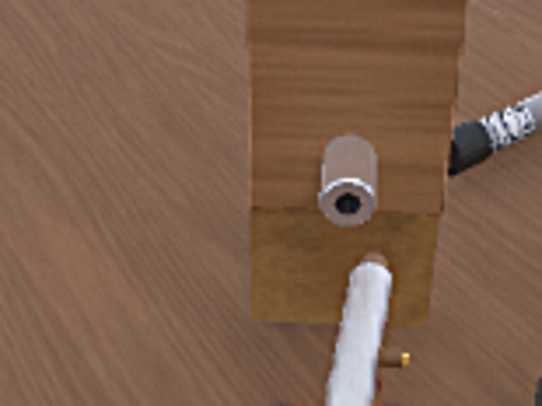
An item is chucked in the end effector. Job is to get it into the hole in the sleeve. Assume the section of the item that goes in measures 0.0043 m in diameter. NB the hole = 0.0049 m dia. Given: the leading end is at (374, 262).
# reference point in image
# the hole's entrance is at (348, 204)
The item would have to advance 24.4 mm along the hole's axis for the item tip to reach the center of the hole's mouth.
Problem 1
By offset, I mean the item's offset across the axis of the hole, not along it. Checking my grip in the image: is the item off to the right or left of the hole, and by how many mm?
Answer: Right, 5 mm
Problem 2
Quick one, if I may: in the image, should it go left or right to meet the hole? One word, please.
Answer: left
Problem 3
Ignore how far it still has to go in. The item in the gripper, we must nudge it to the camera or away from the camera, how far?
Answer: Away from the camera, 3 mm.
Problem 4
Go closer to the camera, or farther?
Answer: Farther.
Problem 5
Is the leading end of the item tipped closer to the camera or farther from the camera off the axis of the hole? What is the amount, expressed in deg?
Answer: farther, 1°
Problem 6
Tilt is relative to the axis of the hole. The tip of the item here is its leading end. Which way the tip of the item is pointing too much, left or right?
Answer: It points too much to the right.
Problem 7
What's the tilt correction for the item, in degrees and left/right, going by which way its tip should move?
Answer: 6° left
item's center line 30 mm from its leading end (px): (354, 370)
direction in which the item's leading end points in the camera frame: [0.17, -0.65, 0.74]
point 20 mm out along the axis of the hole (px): (346, 263)
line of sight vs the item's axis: 35°
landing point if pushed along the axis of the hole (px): (373, 190)
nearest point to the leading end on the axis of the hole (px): (345, 277)
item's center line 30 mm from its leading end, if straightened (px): (374, 373)
